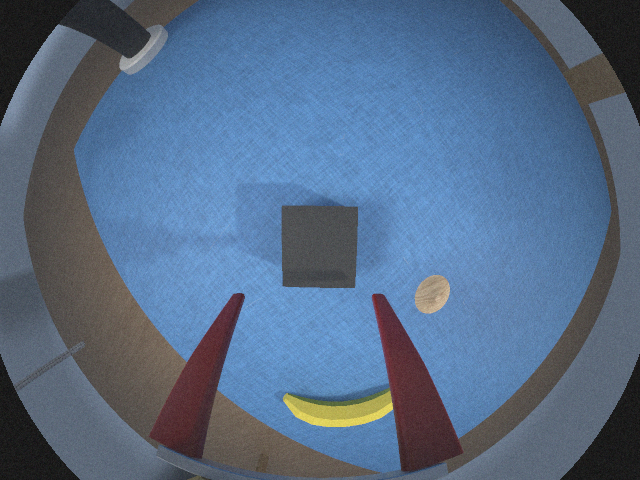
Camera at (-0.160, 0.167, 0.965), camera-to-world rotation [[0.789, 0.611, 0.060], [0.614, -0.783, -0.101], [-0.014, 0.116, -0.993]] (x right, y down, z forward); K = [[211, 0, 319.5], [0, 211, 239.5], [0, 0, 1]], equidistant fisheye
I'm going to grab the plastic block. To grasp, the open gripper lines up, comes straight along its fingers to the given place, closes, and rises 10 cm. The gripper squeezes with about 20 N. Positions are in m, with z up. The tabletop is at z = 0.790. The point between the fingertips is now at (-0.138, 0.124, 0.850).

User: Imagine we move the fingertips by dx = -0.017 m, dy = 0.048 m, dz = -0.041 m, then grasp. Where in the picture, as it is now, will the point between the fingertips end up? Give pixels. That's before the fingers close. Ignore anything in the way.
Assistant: (331, 213)

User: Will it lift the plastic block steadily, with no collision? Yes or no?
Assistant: Yes

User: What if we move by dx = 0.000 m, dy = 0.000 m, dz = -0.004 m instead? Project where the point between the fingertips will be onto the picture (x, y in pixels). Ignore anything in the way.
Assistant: (307, 295)

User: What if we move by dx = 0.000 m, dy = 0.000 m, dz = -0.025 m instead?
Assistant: (309, 284)

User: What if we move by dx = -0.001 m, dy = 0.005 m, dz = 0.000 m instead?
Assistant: (311, 291)

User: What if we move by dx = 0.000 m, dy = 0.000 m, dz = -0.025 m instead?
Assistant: (309, 284)
